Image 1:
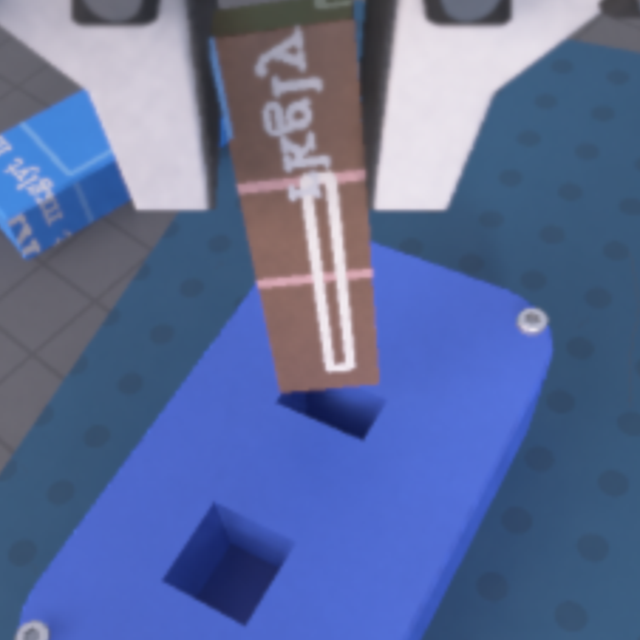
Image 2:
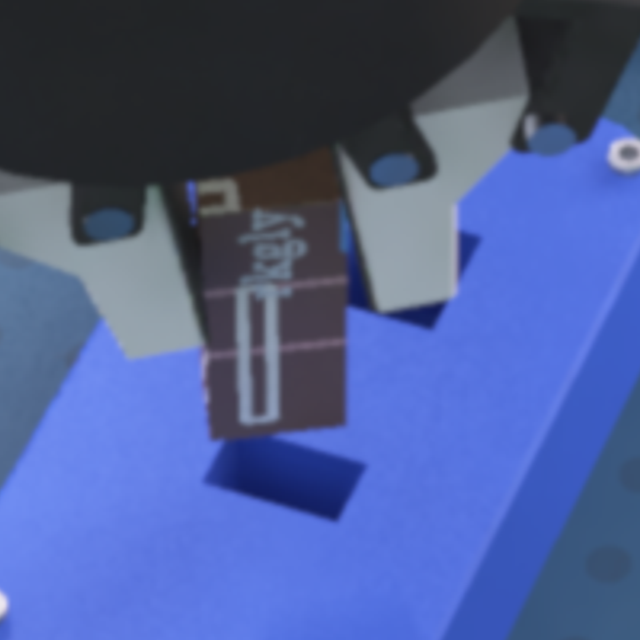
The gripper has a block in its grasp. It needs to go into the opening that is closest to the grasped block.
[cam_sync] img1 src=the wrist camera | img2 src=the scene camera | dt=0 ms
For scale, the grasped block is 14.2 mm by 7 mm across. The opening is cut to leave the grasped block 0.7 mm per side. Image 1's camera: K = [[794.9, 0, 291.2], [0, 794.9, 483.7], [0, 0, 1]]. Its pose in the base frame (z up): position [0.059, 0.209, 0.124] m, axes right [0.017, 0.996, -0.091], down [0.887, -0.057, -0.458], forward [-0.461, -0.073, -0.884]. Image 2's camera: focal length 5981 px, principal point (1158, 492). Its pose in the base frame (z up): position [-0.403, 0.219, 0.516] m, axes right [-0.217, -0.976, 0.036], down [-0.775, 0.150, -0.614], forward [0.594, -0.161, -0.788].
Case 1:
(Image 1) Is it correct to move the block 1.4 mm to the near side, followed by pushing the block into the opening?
No. That move goes the wrong way. Swing the block's back end 2° right and 12° to the near side, pivoting on its tip. Turn it 30° clockwise, as seen from its back end. Move the block 1.4 mm to the far side. Then push it straight in.

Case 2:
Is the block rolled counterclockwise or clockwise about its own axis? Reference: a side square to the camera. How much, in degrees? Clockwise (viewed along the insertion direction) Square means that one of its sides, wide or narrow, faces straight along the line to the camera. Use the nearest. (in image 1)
Clockwise, 5°
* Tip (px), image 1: (329, 371)
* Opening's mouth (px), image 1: (331, 401)
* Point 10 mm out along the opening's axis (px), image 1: (327, 363)
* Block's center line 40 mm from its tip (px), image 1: (291, 92)
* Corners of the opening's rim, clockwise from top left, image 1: (301, 363), (388, 400), (363, 441), (275, 402)
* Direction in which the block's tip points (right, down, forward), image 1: [0.14, 0.63, 0.77]
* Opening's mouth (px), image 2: (284, 473)
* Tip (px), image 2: (274, 405)
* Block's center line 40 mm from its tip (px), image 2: (270, 215)
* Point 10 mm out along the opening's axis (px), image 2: (277, 413)
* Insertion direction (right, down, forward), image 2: [-0.04, 0.61, 0.79]
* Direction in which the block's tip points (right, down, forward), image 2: [-0.12, 0.45, 0.88]
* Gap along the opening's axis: 9.8 mm
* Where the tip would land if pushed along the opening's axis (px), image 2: (281, 463)
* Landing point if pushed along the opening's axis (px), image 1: (332, 408)
